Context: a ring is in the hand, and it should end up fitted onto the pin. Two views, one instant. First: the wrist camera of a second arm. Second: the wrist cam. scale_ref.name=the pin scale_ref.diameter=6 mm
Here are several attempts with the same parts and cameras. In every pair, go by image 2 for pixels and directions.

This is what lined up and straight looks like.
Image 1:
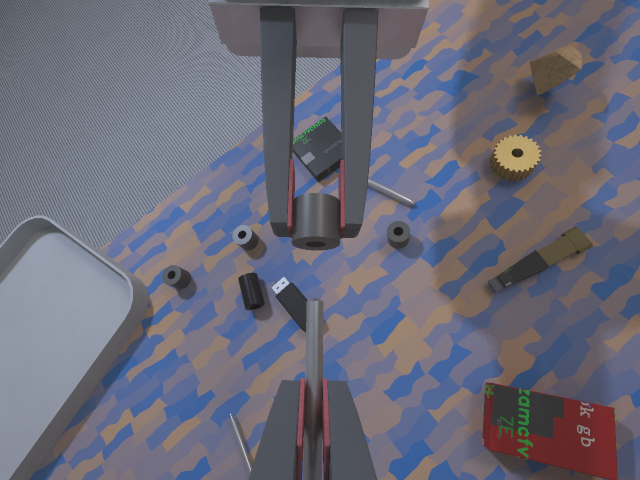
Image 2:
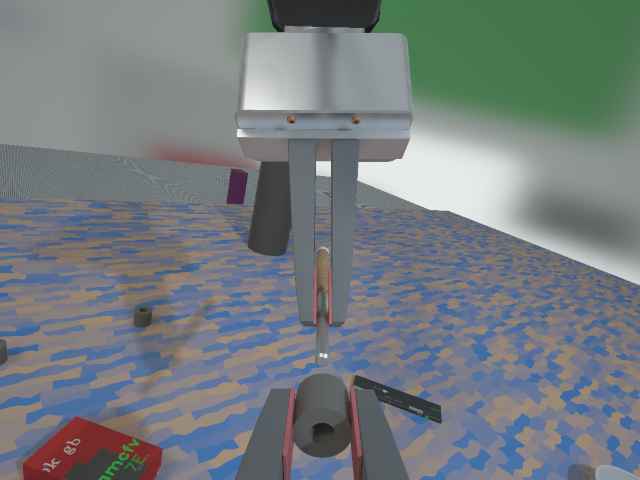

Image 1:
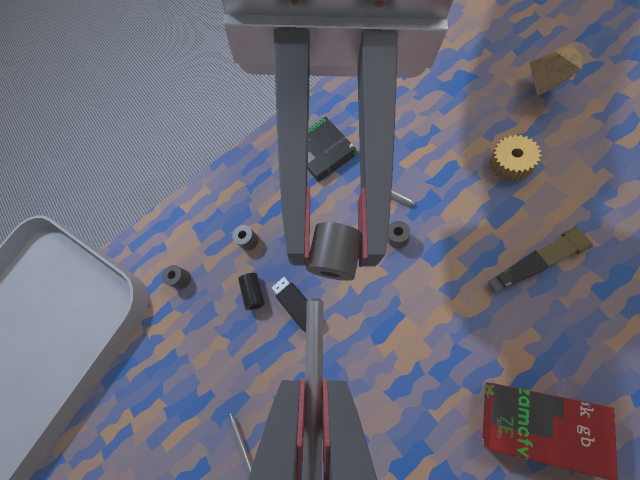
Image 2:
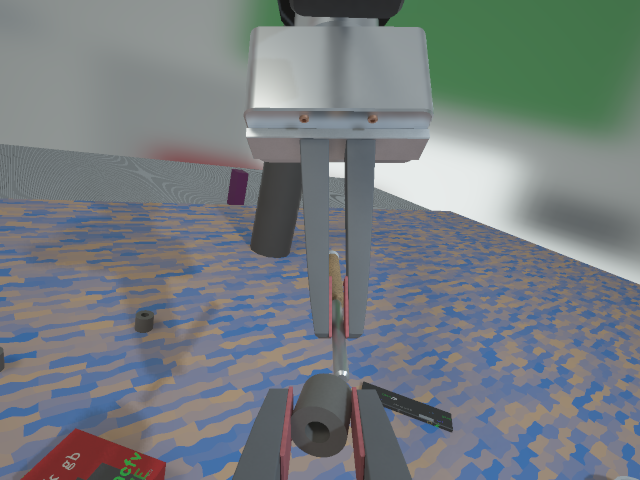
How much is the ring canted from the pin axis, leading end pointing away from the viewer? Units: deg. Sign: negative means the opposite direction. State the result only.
1.4

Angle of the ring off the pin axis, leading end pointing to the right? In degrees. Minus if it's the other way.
11.4

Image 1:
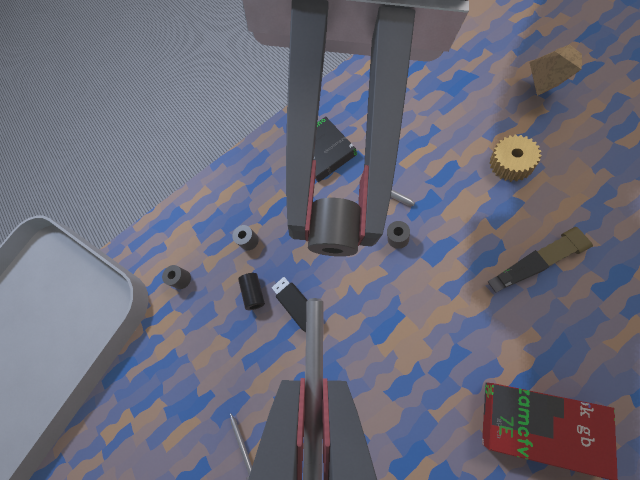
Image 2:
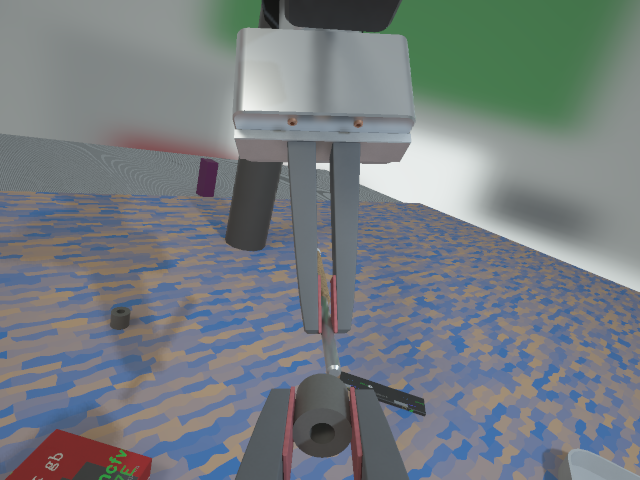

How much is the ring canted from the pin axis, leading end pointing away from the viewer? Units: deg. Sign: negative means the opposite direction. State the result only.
2.1

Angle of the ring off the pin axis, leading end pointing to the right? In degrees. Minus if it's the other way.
4.2

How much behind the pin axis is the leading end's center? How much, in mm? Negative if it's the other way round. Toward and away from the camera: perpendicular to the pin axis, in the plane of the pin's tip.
-4.6

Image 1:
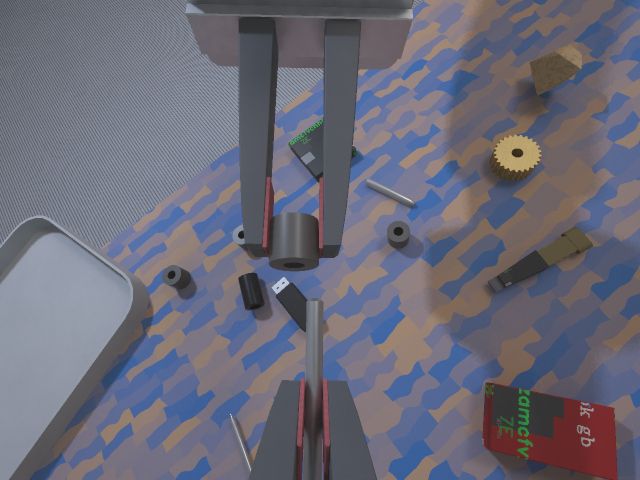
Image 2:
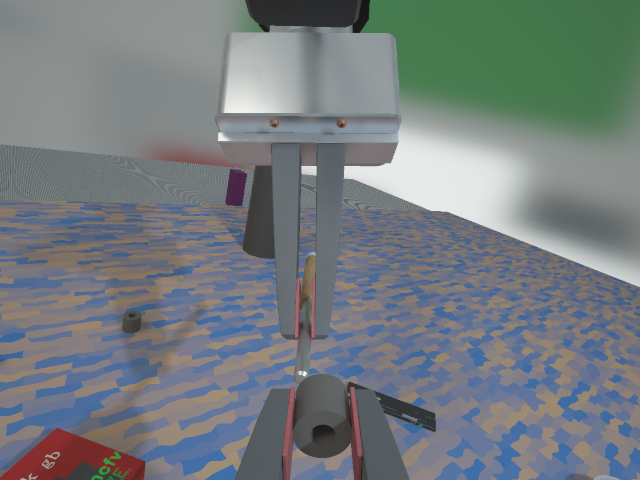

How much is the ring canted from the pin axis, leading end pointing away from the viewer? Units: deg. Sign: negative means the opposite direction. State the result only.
-2.4

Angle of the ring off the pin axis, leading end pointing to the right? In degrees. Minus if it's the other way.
-1.4

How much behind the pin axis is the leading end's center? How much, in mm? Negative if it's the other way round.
-2.7

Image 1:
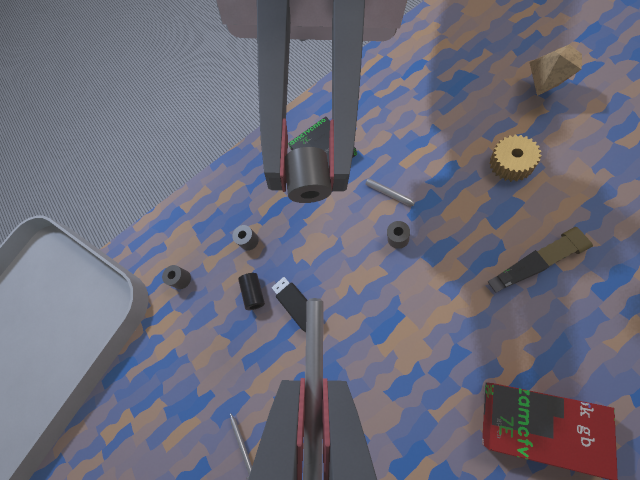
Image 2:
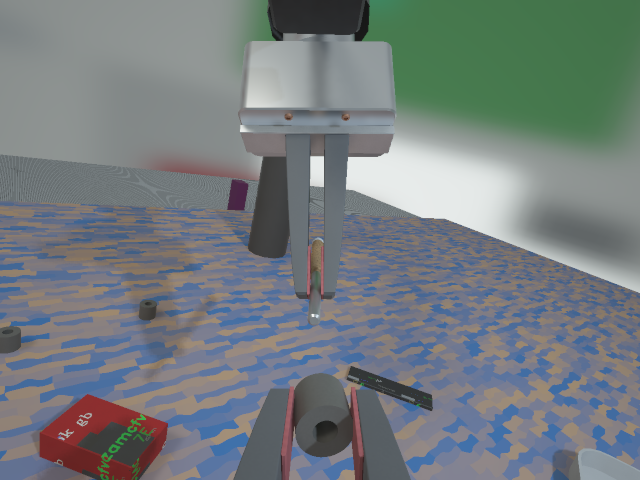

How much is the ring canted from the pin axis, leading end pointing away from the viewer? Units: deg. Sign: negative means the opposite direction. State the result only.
0.9

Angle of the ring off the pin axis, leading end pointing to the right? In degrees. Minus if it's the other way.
-7.5

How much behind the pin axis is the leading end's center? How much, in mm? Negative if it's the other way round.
7.1
